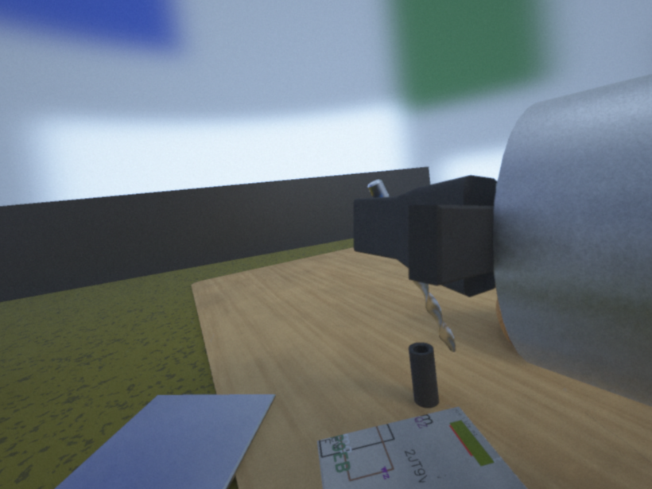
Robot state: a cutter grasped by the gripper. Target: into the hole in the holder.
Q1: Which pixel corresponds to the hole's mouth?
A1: (420, 348)
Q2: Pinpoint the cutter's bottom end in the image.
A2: (451, 347)
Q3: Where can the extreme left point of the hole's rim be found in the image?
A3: (412, 348)
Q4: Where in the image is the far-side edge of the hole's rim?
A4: (420, 344)
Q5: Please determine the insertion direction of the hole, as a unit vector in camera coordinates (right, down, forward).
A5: [0.12, 0.99, 0.05]
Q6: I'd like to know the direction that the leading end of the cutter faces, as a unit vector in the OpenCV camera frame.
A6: [0.44, 0.88, 0.18]
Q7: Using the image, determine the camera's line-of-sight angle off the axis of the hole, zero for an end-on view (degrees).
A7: 62°
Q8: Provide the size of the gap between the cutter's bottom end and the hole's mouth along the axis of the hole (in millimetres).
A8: 2.3 mm
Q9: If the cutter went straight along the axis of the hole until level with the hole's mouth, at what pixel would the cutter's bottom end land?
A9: (452, 353)
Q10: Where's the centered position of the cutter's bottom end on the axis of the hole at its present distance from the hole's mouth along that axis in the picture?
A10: (420, 342)
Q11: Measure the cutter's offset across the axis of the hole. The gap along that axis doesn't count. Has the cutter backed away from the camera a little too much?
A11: No
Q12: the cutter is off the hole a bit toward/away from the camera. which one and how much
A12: toward, 3.4 mm
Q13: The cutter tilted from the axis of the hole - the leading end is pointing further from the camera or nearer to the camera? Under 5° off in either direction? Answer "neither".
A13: further
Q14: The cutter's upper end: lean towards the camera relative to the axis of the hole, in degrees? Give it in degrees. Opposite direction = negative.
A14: +14
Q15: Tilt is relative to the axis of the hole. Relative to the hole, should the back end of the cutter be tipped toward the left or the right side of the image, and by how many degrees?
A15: Toward the right side, 17 degrees
